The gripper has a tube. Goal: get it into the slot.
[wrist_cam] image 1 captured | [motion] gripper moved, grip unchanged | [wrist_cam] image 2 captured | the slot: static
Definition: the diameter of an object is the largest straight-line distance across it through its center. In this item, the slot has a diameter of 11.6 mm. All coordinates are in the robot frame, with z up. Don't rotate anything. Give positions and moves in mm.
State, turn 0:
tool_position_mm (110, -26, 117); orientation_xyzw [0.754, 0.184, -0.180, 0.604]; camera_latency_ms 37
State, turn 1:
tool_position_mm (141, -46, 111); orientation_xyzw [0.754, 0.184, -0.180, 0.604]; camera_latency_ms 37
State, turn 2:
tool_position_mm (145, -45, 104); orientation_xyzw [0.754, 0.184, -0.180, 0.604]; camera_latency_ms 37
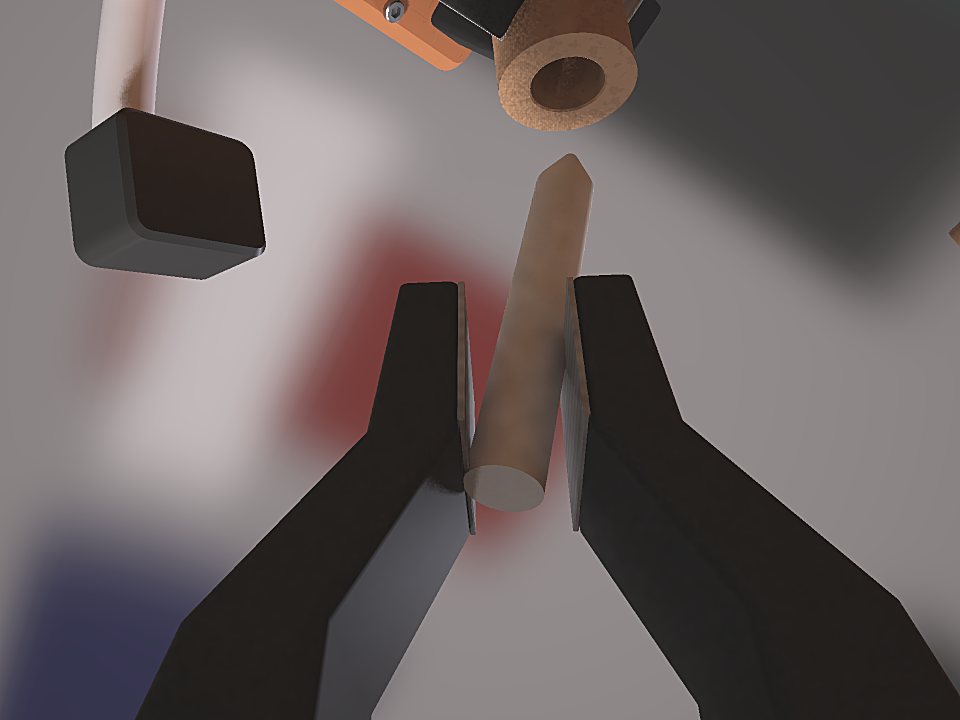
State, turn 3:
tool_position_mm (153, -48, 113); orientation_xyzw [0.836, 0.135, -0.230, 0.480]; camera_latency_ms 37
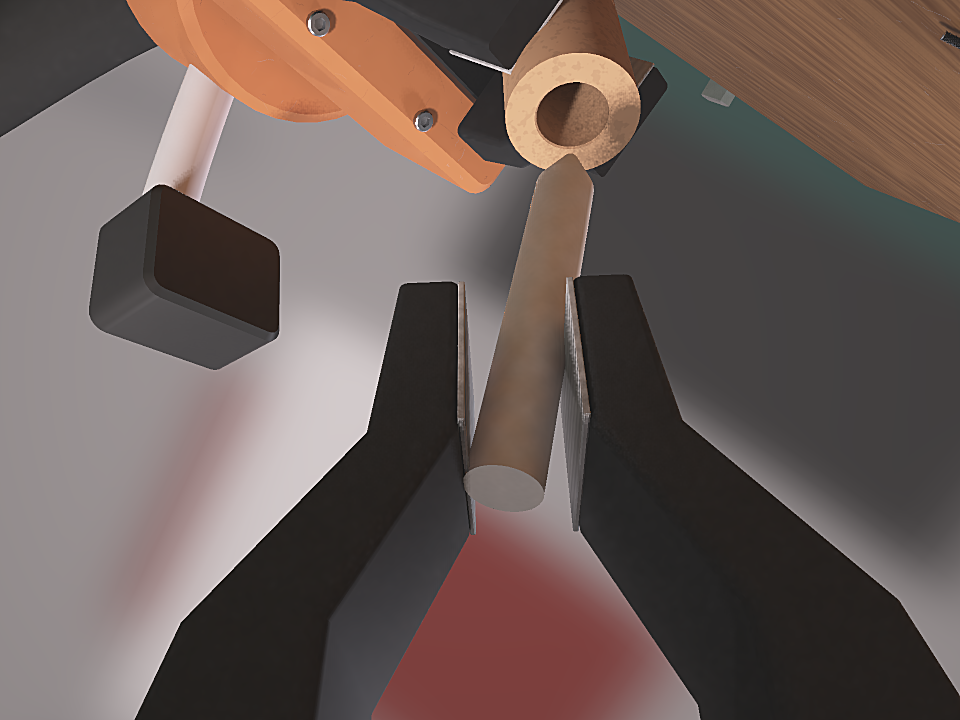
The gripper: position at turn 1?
(141, -46, 111)
